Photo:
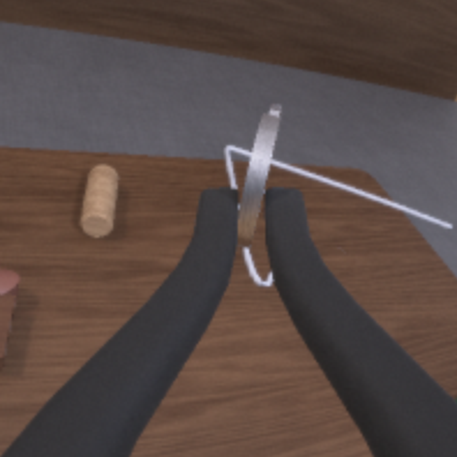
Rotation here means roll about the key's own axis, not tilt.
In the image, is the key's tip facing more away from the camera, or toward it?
away
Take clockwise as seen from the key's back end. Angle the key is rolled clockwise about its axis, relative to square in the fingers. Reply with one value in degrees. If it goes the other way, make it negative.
10.9
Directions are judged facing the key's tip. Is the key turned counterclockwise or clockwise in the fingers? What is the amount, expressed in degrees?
10.9° counterclockwise
